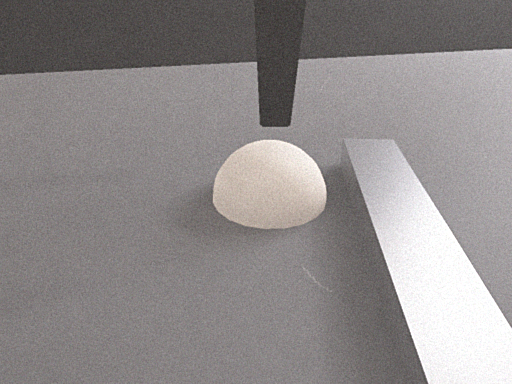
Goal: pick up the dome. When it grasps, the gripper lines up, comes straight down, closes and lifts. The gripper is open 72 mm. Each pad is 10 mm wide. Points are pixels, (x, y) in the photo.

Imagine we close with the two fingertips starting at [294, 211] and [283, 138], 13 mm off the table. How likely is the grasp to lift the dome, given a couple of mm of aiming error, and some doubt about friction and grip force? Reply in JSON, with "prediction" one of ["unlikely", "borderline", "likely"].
{"prediction": "borderline"}
